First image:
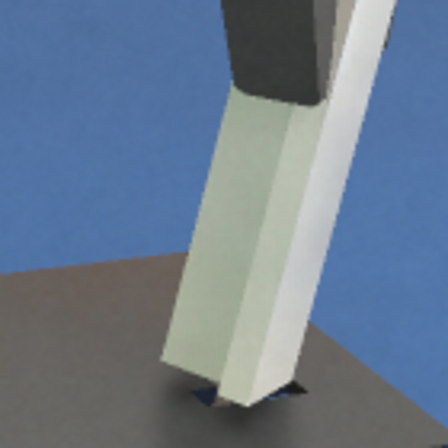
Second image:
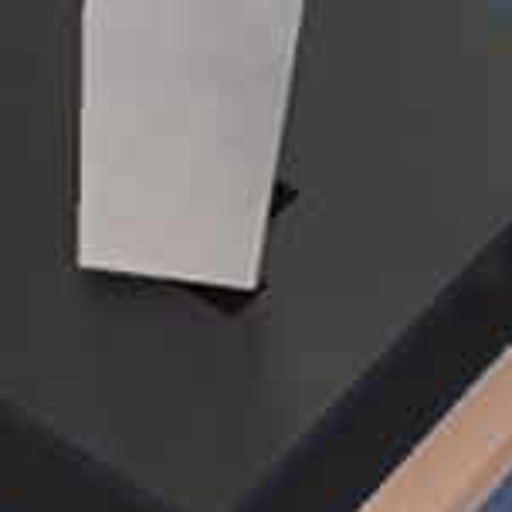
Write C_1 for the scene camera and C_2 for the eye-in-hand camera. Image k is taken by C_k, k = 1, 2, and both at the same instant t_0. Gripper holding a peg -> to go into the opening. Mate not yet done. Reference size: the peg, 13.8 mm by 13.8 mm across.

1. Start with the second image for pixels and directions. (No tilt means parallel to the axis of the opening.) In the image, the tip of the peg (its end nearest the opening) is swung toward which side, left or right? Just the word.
left
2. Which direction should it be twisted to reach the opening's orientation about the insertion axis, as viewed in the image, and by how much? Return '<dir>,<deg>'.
clockwise,36
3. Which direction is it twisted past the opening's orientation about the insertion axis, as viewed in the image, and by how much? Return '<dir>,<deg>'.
counterclockwise,36
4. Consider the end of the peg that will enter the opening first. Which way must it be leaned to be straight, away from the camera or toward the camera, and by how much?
Toward the camera, 5°
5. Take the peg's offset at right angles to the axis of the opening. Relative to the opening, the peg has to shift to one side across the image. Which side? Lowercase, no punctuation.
right
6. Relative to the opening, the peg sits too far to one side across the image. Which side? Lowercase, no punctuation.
left
